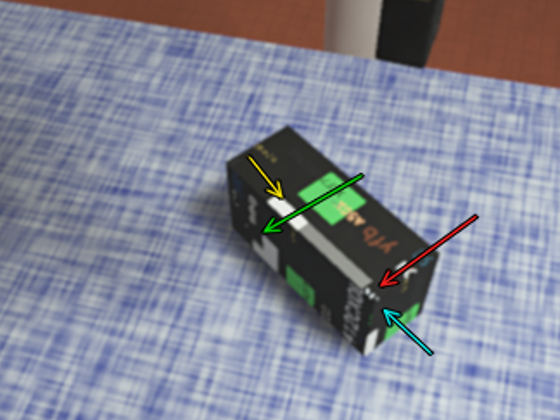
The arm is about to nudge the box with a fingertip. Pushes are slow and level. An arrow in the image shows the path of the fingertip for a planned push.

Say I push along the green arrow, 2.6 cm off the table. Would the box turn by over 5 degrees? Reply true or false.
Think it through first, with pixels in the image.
The push goes from (361, 175) to (265, 231).
In the image, it goes mostly left.
The center of mass is at (325, 239).
The push's line passes above the center of mass.
Pushing left, above the center of mass, turns it counterclockwise.
Answer: true
